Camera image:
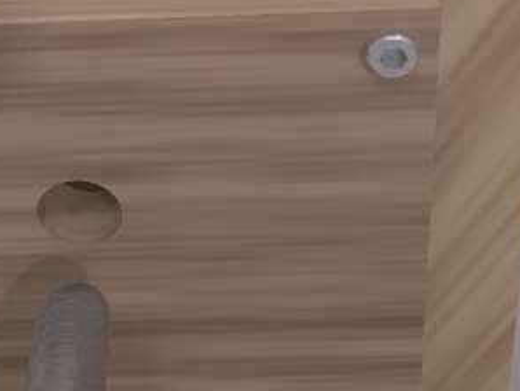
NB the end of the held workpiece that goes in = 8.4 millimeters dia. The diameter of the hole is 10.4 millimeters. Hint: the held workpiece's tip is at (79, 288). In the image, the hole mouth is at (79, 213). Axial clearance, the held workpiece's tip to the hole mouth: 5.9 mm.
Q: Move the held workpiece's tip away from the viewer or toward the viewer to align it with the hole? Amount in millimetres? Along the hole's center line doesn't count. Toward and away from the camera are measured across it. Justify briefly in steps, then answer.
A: Leading end at (79, 288), hole at (79, 213)
Gap along the axis ≈ 5.9 mm
Pushed straight in, it lands at (87, 242)
Its miss has a component of 28.0 px away from the viewer
Scale that way ≈ 6.08 px/mm
Offset = 28.0 / 6.08 = 4.6 mm
Final answer: 4.6 mm toward

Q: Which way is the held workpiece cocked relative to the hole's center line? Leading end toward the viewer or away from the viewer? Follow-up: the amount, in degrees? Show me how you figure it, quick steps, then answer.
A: Leading end at (79, 288)
10 mm back along its center line: (66, 385)
If it were straight, that would be at (62, 379)
The difference has a component of 6.0 px away from the viewer
At about 6.47 px/mm, that's 6.0 / 6.47 = 0.9 mm
Its rear end leans asin(0.9 / 10) = 5° that way, so its leading end points toward the viewer
Final answer: 5° toward

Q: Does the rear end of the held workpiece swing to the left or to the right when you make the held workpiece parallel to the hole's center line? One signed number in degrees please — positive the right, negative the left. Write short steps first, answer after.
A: Leading end at (79, 288)
10 mm back along its center line: (66, 385)
If it were straight, that would be at (62, 379)
The difference has a component of 4.8 px to the right
At about 9.55 px/mm, that's 4.8 / 9.55 = 0.5 mm
Its rear end leans asin(0.5 / 10) = 3° that way, so its leading end points to the left
Final answer: -3

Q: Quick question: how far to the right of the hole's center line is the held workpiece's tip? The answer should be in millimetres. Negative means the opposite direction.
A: +1.6
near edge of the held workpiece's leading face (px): (81, 278)
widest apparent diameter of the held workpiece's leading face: 33 px
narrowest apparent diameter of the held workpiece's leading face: 20 px
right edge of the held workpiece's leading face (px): (95, 289)
